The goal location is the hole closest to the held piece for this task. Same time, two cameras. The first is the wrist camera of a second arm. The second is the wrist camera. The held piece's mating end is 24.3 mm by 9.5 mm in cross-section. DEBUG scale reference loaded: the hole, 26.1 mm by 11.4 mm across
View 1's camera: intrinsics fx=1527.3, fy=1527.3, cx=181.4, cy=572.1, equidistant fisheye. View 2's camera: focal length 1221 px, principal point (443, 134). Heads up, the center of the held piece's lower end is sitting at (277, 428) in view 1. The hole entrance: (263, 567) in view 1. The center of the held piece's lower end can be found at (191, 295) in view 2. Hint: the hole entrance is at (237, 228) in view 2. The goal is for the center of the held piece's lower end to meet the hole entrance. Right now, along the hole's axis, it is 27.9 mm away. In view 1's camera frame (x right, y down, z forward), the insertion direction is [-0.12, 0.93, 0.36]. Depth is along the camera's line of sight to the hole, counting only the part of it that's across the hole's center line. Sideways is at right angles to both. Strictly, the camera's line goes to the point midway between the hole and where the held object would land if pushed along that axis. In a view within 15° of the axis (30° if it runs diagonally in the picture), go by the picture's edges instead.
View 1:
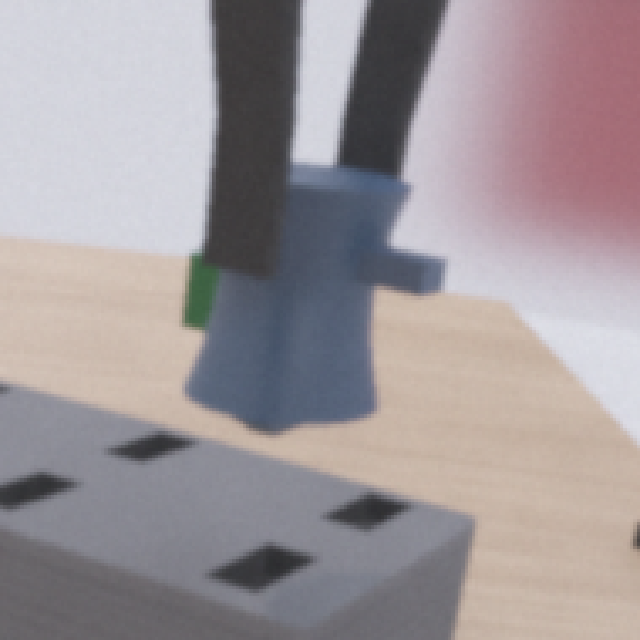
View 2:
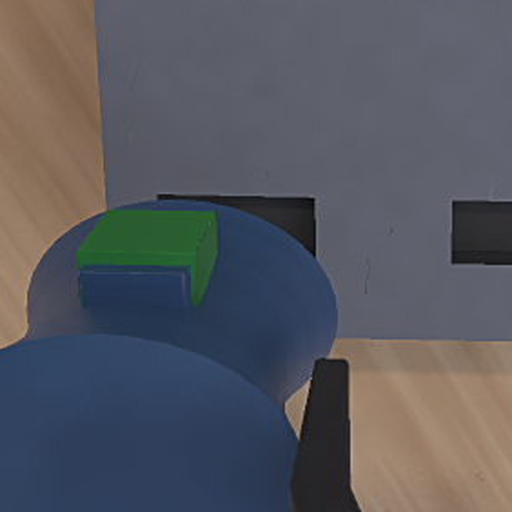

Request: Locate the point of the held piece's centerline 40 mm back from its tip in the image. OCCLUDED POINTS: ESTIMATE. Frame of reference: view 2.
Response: (122, 442)

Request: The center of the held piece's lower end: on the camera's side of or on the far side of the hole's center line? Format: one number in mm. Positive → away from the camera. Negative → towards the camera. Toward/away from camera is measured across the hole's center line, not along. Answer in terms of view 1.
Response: -2

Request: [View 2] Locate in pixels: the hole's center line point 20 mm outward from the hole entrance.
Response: (216, 276)

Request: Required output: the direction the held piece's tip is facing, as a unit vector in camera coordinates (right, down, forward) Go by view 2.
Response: [0.00, -0.29, 0.96]

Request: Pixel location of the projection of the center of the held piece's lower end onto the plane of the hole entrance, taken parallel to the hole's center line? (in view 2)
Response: (223, 226)

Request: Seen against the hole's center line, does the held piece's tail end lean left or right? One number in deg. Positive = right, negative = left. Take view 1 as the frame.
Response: 0

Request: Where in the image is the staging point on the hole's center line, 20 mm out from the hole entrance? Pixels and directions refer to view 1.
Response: (278, 467)

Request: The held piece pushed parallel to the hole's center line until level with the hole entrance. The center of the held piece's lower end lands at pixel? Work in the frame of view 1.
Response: (256, 569)

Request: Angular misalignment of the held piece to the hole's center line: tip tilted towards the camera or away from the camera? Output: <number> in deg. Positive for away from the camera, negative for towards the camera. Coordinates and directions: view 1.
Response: 0

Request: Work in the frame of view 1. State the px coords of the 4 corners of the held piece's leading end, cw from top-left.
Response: (249, 430), (281, 419), (304, 425), (273, 437)

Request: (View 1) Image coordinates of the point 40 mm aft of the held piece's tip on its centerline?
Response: (308, 213)

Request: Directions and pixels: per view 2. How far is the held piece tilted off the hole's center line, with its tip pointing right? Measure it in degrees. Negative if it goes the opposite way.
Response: 0

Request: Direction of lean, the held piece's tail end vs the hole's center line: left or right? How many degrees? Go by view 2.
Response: 0 degrees
